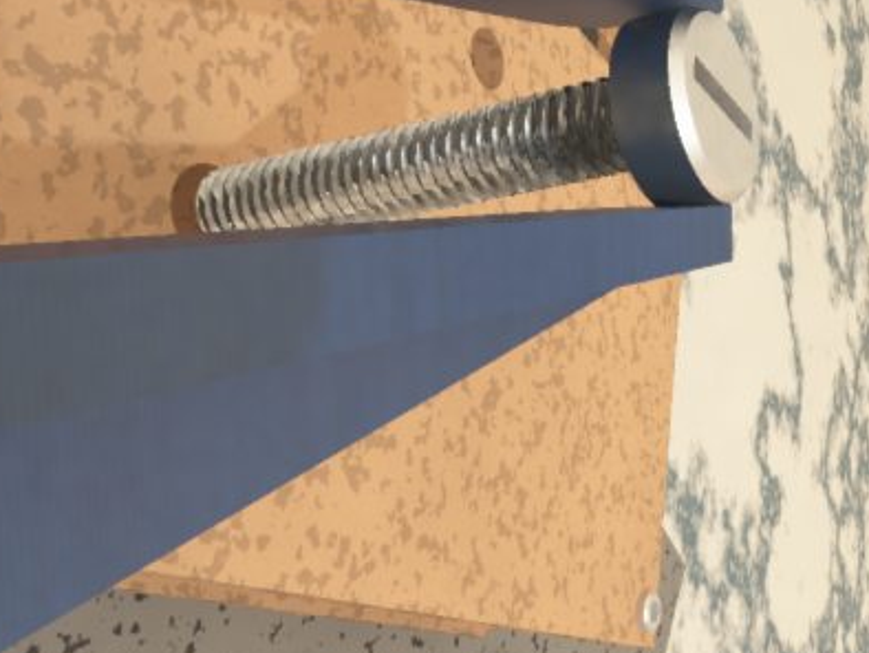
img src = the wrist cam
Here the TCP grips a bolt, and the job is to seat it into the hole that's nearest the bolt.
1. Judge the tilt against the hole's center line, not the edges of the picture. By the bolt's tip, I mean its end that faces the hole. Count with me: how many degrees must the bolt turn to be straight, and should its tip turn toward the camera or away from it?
3 degrees, toward the camera.

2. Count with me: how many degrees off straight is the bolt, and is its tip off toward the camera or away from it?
3 degrees, away from the camera.

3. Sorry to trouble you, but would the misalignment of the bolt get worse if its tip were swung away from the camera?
Yes

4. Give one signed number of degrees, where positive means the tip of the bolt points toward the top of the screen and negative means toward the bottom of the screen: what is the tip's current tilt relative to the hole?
-4

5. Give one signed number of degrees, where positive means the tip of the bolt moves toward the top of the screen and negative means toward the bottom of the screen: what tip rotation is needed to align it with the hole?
4
